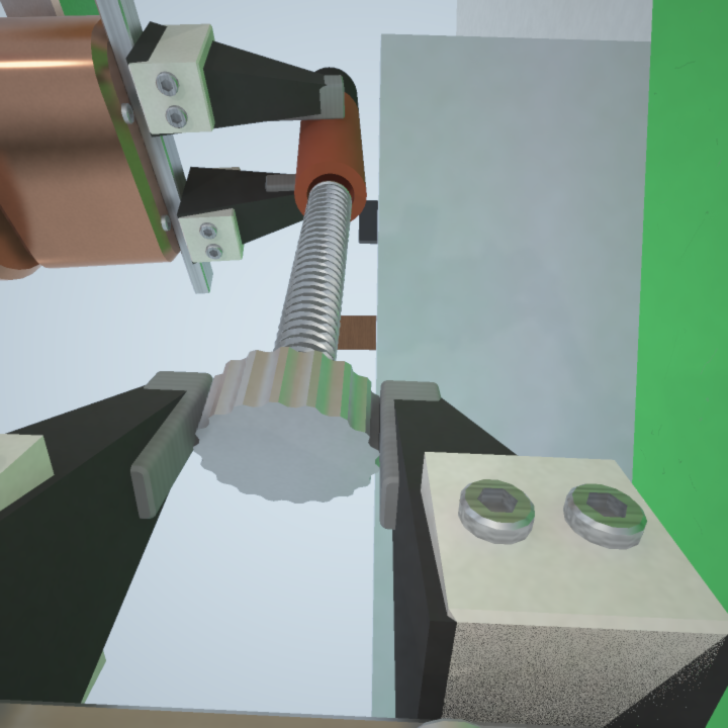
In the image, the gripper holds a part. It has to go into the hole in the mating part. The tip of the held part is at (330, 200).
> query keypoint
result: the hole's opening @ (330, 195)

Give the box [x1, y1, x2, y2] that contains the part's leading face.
[308, 180, 351, 219]
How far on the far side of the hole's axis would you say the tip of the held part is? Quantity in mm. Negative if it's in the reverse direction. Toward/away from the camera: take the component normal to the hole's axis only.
-2.1
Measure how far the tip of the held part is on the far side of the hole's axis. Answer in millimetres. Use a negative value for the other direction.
-2.1
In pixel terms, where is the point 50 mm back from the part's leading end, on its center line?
(309, 328)
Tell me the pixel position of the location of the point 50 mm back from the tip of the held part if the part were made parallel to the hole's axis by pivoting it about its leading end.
(330, 335)
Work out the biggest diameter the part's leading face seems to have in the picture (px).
43 px
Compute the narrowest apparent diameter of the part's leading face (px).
39 px
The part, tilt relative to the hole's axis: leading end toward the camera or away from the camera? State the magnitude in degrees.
away, 2°
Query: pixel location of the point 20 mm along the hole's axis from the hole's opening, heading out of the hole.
(331, 238)
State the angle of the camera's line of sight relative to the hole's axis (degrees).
31°
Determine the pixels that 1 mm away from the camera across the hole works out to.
3.3
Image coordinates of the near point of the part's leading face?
(330, 180)
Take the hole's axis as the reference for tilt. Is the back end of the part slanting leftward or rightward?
It slants leftward.
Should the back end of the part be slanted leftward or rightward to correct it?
It should be slanted rightward.
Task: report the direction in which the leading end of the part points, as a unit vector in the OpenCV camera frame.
[0.04, -0.73, 0.69]
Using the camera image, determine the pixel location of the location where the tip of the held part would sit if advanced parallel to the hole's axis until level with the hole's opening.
(330, 188)
